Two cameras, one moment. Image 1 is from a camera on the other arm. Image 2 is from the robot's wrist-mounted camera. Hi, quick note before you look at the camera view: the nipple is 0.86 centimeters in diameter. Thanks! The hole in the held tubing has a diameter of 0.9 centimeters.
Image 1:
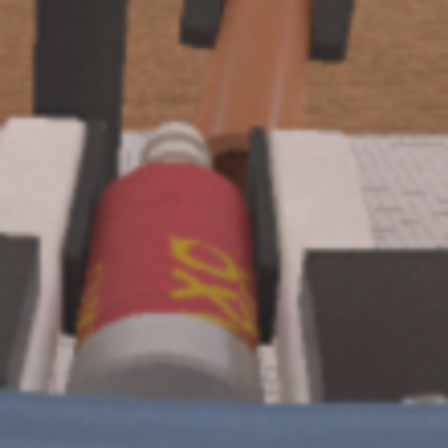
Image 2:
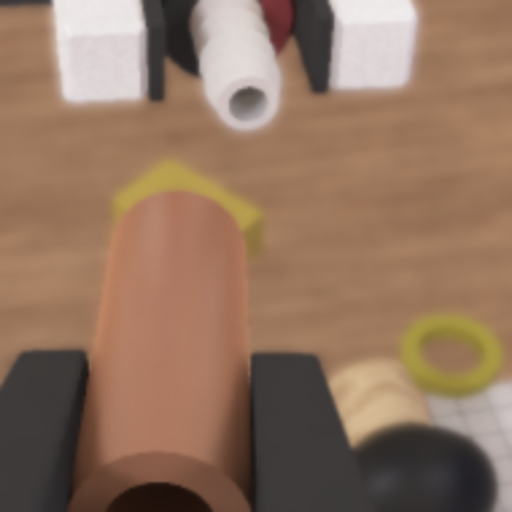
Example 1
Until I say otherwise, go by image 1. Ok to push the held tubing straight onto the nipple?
Not yet. Tilt the held tubing's rear end 9° left and 13° to the far side, pivoting on its leading end. Shift the held tubing 8.1 mm left and 10.8 mm to the near side. Then push it straight on.

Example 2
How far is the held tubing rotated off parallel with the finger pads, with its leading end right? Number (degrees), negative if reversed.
0
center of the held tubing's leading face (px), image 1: (240, 173)
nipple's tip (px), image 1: (176, 146)
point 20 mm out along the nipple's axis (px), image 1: (179, 78)
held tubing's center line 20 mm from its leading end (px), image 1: (256, 84)
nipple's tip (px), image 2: (248, 104)
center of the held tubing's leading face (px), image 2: (178, 252)
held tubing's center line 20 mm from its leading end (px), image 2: (172, 341)
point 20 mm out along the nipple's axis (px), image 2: (277, 214)
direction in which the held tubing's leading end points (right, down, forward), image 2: [0.01, -0.51, 0.86]
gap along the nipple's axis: 11.9 mm
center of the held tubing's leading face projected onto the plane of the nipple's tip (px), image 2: (166, 187)
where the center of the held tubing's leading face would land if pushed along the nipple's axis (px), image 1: (242, 220)

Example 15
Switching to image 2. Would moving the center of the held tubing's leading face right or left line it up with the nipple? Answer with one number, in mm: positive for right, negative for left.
10.7

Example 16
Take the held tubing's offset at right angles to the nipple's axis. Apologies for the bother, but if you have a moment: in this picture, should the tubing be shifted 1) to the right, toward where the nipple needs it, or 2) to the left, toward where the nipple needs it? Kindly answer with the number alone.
1
